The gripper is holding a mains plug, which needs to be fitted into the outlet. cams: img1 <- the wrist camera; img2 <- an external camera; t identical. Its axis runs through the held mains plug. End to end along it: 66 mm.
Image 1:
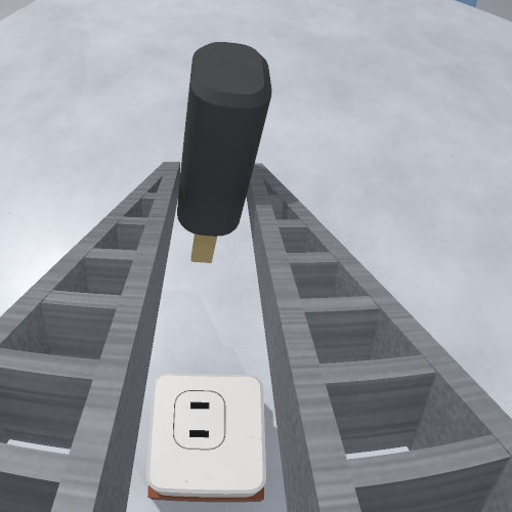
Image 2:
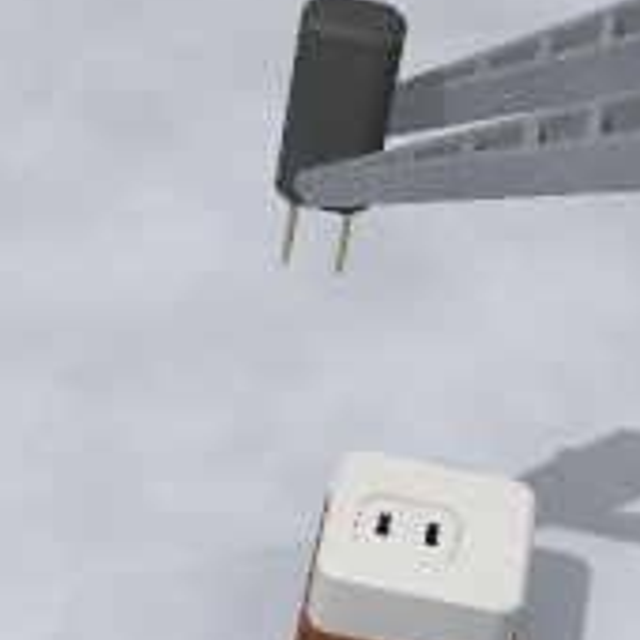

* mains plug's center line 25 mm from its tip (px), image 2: (328, 171)
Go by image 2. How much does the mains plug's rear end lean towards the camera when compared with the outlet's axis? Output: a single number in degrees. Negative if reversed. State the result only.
-6
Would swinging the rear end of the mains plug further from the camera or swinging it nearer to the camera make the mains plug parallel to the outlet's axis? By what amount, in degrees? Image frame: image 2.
6 degrees nearer
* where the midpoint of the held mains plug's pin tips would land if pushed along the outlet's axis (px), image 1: (202, 343)
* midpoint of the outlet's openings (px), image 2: (407, 529)
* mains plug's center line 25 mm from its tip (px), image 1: (210, 192)
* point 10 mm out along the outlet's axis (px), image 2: (414, 502)
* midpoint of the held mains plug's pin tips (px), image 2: (312, 261)
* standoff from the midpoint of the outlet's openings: 81 mm
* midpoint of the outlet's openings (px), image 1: (199, 419)
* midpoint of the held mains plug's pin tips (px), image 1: (201, 243)
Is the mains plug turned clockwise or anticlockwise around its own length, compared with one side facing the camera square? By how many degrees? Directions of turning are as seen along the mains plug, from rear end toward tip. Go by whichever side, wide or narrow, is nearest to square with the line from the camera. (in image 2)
3 degrees clockwise
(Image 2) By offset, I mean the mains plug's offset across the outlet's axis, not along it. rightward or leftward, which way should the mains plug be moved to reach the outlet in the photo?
rightward
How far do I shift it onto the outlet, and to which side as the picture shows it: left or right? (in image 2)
36 mm to the right
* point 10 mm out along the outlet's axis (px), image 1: (199, 414)
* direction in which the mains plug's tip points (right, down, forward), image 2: [-0.13, 0.74, 0.66]
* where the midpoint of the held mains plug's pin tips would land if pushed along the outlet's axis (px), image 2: (271, 499)
